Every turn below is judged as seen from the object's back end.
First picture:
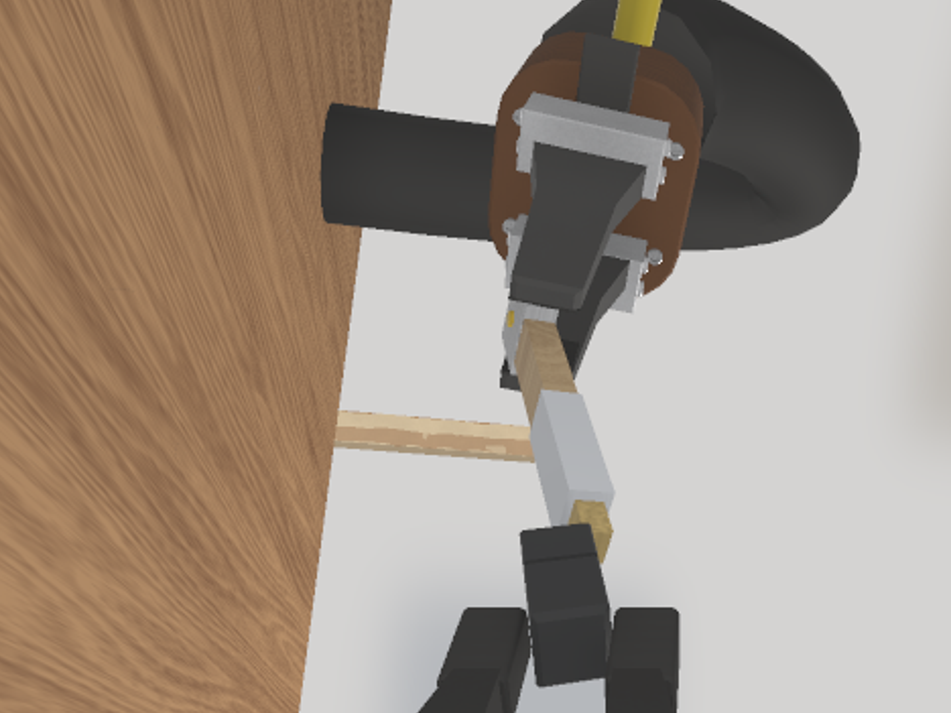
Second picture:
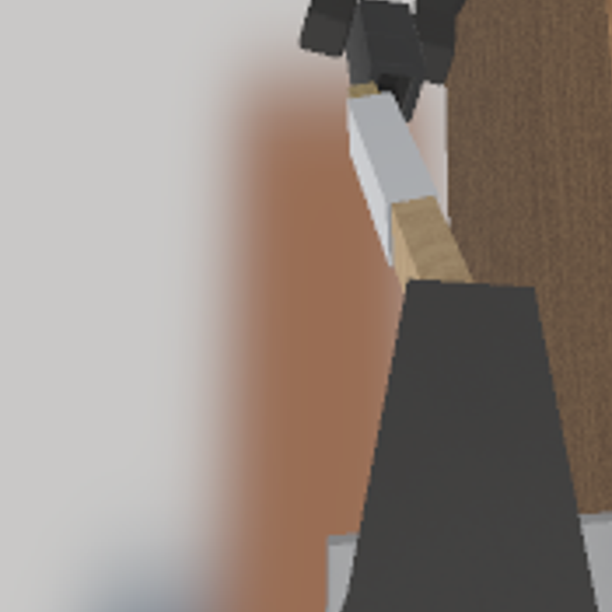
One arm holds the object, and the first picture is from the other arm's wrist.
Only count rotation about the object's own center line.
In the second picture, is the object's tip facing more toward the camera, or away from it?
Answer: away
